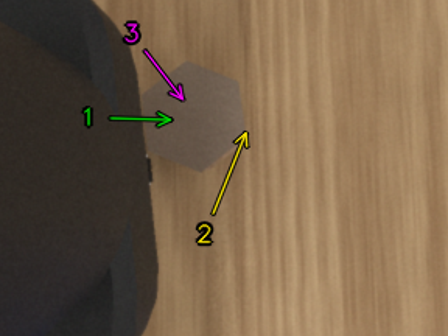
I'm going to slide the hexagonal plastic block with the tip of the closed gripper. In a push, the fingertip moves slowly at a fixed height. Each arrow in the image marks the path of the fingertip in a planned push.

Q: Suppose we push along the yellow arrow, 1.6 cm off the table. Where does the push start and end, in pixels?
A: From (213, 213) to (245, 133)

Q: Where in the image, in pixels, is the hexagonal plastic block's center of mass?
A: (198, 120)

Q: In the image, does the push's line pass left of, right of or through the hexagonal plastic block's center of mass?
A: Right of it

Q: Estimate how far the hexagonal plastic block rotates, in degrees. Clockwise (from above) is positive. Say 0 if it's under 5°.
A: -24
